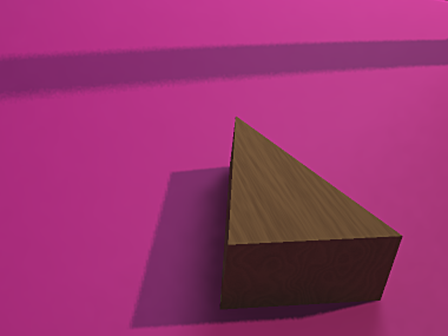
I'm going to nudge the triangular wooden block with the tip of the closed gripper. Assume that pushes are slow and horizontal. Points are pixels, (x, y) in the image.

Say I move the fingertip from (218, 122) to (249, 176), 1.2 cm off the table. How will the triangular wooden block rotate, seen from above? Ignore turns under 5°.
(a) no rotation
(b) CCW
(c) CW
a
